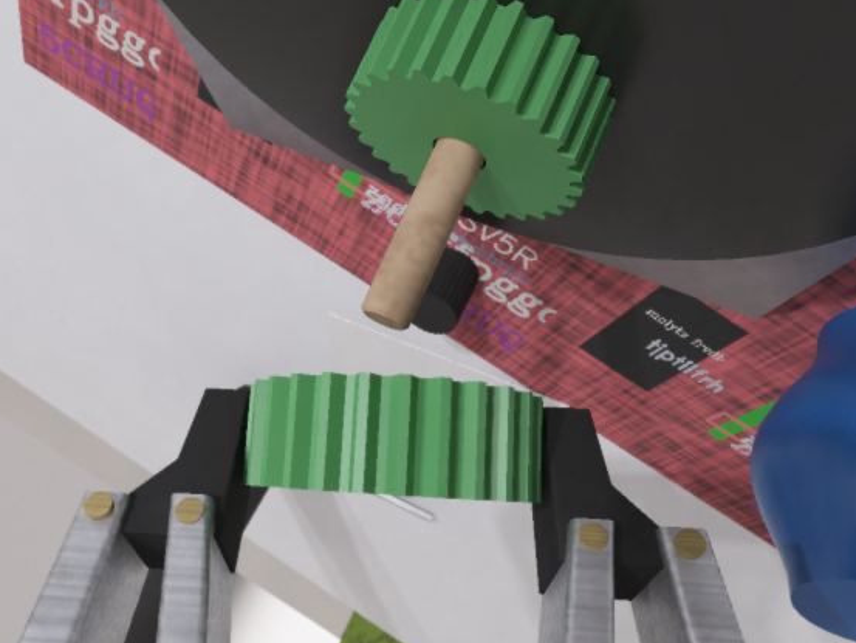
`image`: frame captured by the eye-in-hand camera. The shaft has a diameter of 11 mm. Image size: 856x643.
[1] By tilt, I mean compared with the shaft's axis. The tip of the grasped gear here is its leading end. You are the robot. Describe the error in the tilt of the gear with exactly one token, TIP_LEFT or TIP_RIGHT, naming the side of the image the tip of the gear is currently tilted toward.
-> TIP_LEFT
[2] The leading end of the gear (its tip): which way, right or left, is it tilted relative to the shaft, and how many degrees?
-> Left, 21°
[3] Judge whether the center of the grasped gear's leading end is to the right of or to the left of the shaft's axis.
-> right
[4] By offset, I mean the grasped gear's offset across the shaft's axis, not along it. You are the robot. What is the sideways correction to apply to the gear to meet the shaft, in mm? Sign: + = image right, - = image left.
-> -8.3 mm
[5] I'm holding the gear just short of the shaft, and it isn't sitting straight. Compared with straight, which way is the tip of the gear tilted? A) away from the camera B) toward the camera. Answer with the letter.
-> A
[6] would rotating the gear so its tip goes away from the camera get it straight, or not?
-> no
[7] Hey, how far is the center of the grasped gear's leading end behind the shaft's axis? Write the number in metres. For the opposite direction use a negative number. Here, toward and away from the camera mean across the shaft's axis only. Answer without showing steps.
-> -0.0109
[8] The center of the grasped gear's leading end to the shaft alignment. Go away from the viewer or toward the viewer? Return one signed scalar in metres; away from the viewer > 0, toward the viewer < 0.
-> 0.0109
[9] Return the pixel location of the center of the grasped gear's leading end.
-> (395, 395)
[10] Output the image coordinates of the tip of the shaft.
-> (383, 320)
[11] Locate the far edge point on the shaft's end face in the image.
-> (382, 325)
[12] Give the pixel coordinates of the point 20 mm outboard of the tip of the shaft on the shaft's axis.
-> (343, 408)
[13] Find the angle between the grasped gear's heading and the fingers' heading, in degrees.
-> 26
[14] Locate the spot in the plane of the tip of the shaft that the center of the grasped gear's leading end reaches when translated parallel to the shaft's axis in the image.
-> (425, 327)
